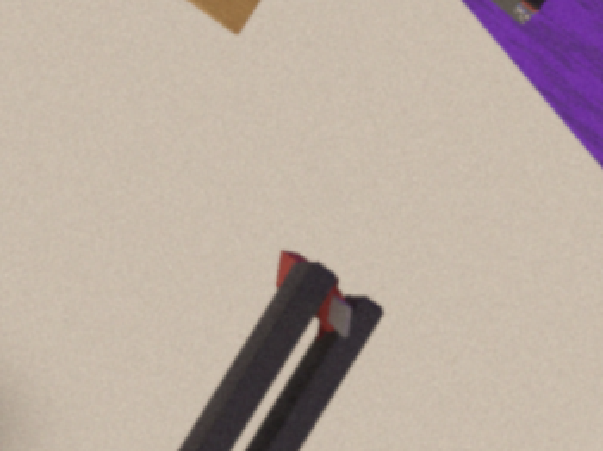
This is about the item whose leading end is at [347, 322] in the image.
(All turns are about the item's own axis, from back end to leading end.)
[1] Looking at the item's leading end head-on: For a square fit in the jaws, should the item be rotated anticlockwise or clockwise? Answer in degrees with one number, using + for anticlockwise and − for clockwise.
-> -26

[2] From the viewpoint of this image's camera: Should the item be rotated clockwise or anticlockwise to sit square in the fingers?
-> Clockwise
